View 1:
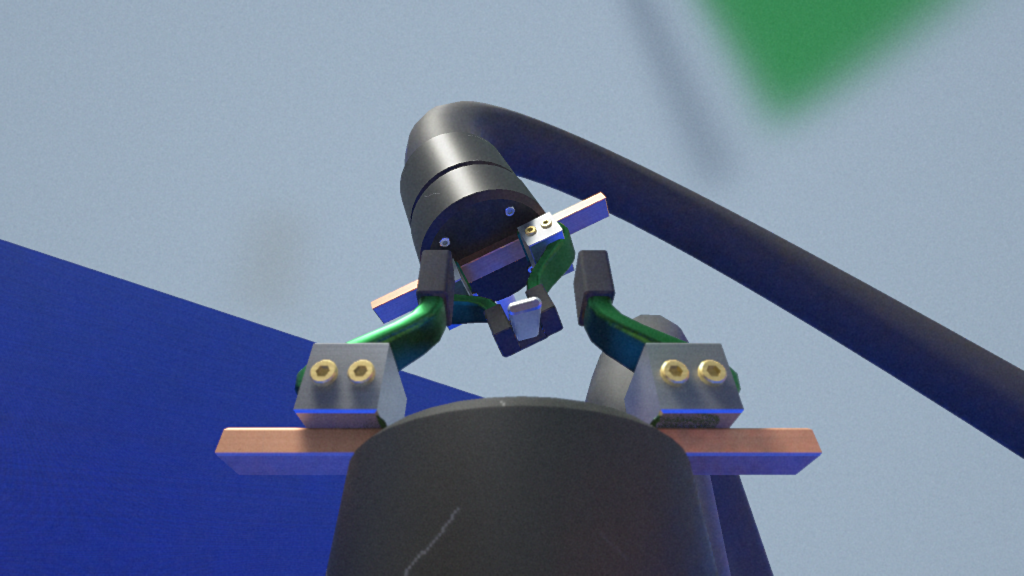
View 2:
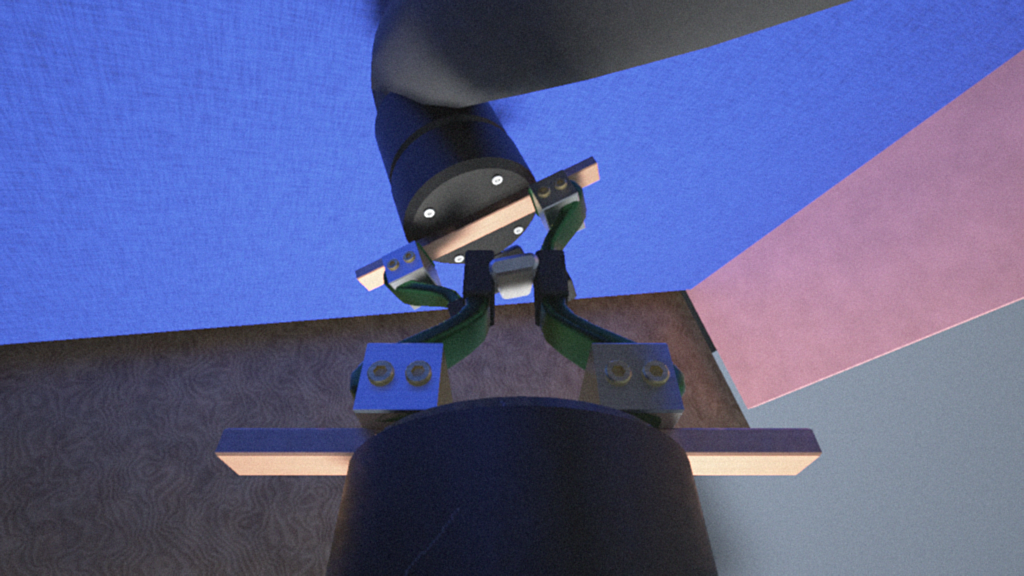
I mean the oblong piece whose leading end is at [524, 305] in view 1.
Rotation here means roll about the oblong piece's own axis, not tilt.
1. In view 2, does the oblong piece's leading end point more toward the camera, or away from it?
away
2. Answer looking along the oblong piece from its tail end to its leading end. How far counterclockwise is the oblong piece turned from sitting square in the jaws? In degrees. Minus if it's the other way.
11
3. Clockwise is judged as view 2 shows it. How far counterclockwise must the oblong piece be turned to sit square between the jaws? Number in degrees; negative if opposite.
-11
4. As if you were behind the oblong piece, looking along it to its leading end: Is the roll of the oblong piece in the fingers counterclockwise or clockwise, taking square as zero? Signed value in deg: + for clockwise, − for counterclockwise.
-11
